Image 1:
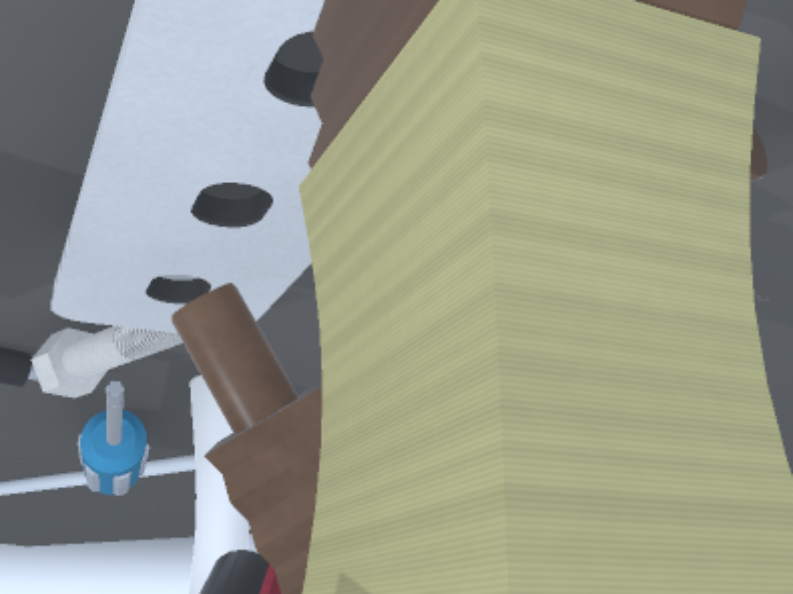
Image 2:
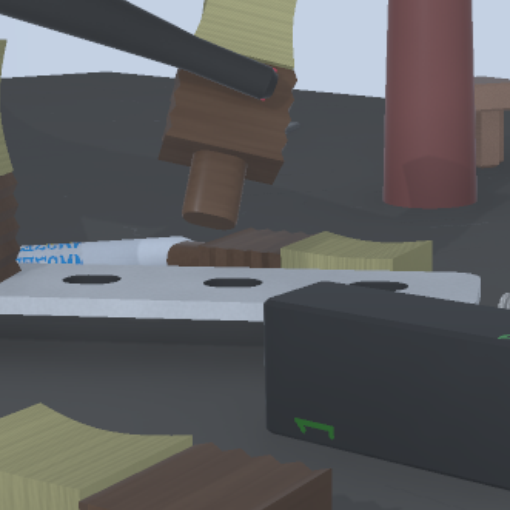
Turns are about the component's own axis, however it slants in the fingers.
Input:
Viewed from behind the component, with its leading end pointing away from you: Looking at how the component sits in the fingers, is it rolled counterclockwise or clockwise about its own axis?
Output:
clockwise
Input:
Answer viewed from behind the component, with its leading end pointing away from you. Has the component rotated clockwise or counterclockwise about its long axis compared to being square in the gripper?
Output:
clockwise
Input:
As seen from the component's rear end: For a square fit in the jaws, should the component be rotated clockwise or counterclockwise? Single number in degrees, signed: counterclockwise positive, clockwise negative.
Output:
7
